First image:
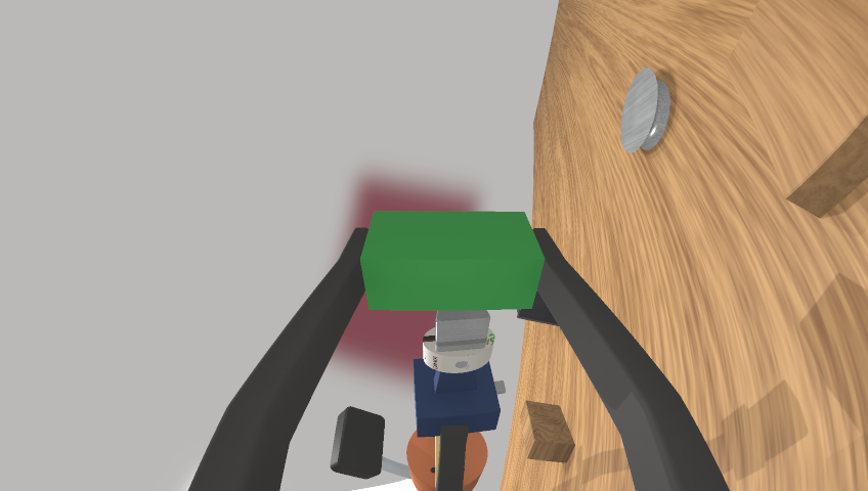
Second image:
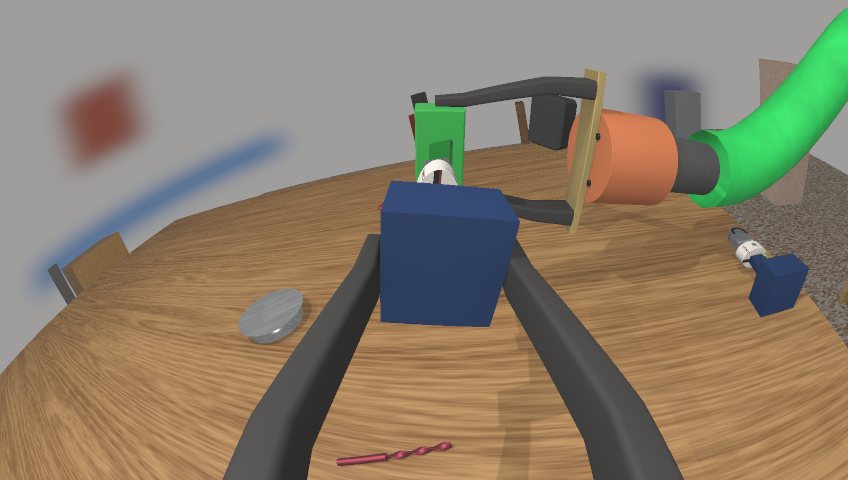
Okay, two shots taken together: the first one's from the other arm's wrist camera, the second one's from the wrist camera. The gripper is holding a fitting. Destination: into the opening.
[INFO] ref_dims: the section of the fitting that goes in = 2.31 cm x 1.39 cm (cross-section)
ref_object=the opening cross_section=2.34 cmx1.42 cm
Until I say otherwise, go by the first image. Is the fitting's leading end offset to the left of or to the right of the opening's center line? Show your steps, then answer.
Tip at (461, 307), opening at (452, 285)
Gap along the axis ≈ 16.7 mm
Pushed straight in, it lands at (464, 278)
Its miss has a component of 11.5 px right
Scale that way ≈ 2.59 px/mm
Offset = 11.5 / 2.59 = 4.4 mm
Answer: Right

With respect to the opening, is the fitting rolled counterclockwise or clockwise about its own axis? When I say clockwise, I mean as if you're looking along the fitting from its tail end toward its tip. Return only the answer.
Clockwise

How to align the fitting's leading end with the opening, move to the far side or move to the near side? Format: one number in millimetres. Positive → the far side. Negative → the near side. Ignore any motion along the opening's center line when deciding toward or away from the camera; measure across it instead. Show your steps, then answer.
The first image: tip at (461, 307), opening at (452, 285)
The second image: tip at (435, 175), opening at (440, 158)
Let g be the gap along the axis, d the offset away from the first image's camera, and s the offset to the right in the first image
s ≈ 4.4 mm
In the first image it looks 9.4 mm out along the axis: 0.74 g - 0.67 d + 0.02 s = 9.4
In the second image it looks -4.6 mm across the axis (right is positive): -1.0 d - 0.06 s = -4.6
Solving: g = 16.5 mm, d = 4.3 mm
Answer: -4.3

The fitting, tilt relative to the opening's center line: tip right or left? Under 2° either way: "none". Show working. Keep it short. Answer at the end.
Tip at (461, 307)
50 mm back along its center line: (456, 371)
If it were straight, that would be at (456, 371)
The difference has a component of 0.0 px left
At about 1.88 px/mm, that's 0.0 / 1.88 = 0.0 mm
Its tail end leans asin(0.0 / 50) = 0° that way
Answer: none
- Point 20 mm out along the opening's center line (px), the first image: (450, 320)
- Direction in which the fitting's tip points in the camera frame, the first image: [0.00, -0.81, -0.58]
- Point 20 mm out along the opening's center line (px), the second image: (442, 169)
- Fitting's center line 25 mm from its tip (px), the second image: (436, 194)
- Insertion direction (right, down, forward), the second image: [0.00, -0.55, 0.84]
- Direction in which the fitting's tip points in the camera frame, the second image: [0.00, -0.55, 0.84]
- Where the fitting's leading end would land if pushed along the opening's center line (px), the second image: (434, 165)
